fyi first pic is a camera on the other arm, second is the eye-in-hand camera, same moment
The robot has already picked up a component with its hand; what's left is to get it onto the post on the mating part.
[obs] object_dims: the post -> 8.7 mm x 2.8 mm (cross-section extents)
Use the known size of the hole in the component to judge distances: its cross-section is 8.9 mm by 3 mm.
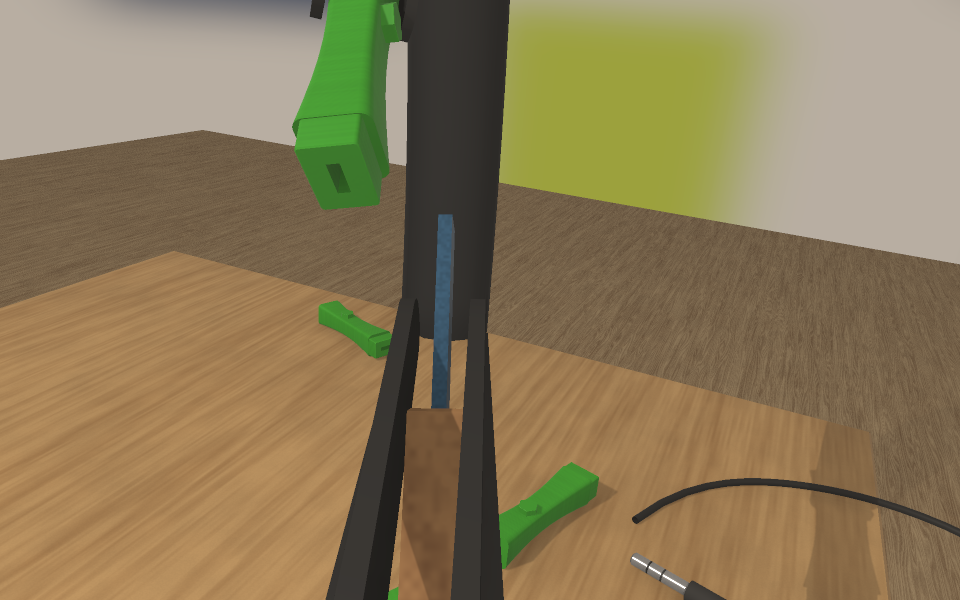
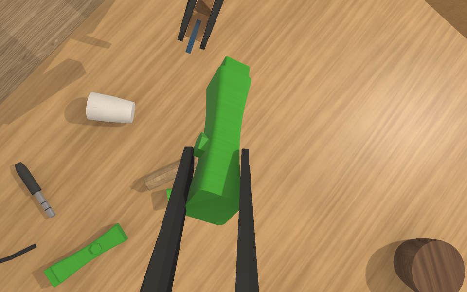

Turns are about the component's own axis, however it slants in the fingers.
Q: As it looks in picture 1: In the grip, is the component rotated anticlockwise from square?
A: Yes
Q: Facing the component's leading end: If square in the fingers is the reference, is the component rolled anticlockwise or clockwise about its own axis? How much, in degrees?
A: Anticlockwise, 26.4°
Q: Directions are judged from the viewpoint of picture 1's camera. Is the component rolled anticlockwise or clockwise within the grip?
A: Anticlockwise
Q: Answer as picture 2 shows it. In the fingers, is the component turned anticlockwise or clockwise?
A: Clockwise
